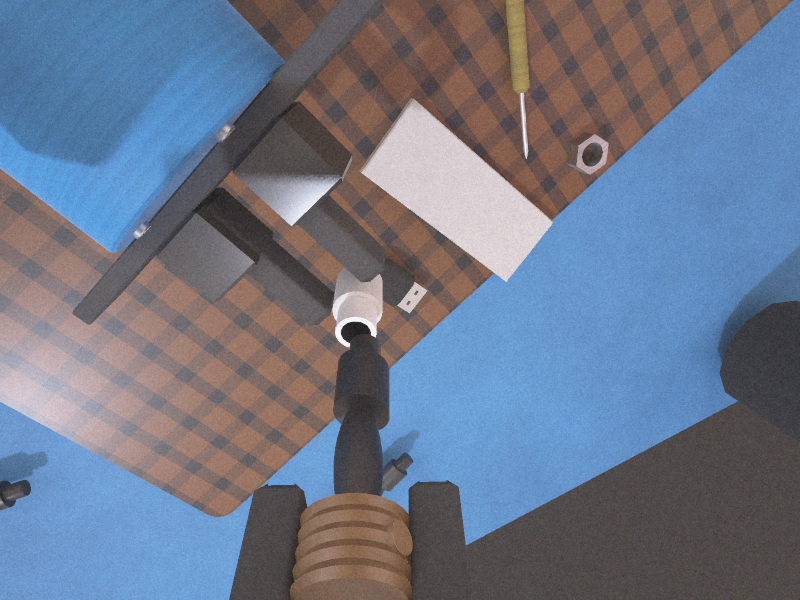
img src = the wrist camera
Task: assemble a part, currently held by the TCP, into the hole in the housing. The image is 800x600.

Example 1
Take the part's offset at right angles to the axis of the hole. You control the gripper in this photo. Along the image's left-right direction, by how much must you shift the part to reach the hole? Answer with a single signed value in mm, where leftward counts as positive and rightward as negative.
+2.5 mm

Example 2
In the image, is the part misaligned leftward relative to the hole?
No

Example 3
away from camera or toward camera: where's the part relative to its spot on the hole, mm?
toward camera, 10.4 mm

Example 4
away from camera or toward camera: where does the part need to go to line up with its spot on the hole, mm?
away from camera, 10.4 mm

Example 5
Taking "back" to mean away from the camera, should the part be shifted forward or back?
back
